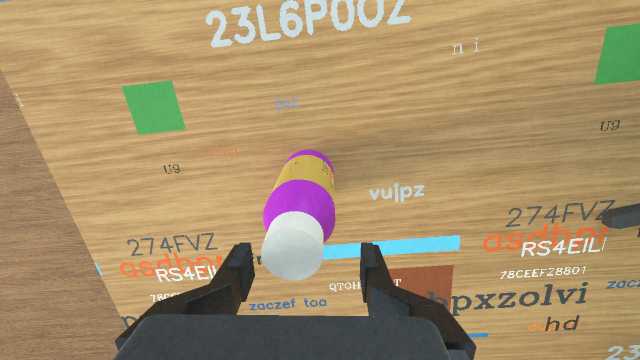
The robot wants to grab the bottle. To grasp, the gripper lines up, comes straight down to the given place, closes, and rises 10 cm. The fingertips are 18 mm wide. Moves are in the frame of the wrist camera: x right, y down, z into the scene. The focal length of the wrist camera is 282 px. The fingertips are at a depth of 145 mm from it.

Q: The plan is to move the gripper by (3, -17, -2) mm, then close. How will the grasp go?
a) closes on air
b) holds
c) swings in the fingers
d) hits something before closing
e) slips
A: b
